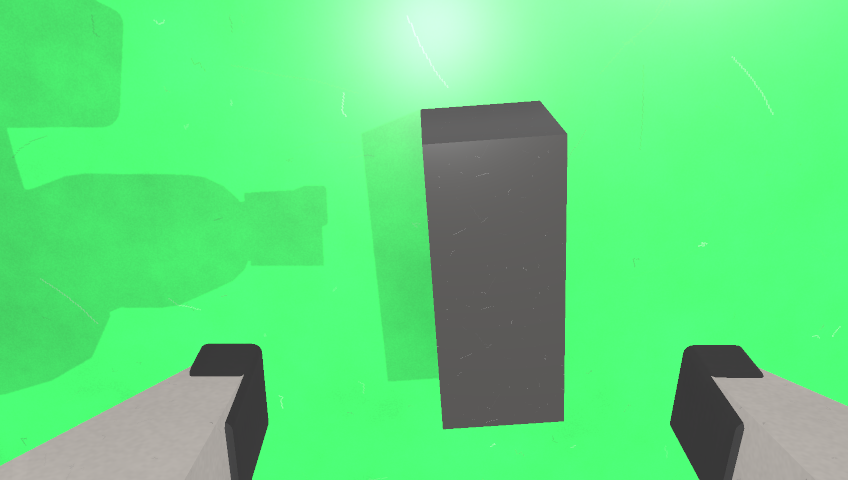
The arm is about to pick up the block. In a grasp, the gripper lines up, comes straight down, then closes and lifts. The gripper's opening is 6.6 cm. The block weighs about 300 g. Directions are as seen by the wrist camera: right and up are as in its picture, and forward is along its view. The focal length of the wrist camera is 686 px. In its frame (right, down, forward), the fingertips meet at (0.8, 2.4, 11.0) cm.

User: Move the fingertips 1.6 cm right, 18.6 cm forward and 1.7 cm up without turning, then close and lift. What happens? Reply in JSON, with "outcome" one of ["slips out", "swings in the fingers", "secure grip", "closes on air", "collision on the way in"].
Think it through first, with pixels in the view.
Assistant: Open fingertips: (402, 254) and (554, 254)
Their height above the table: 1.5 cm
Way in: clear.
The fingers overlap it by 4.1 cm from their tips.
Width at the pads: 5.0 cm
Once gripped, the pads press on it head-on.
Weight: about 300 g
Center of mass: (491, 264), 0.2 cm horizontally from the middle of where it's gripped
The pads can hold that.
Answer: {"outcome": "secure grip"}

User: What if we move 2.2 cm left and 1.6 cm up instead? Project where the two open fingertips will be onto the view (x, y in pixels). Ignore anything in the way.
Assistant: (127, 284) and (538, 286)
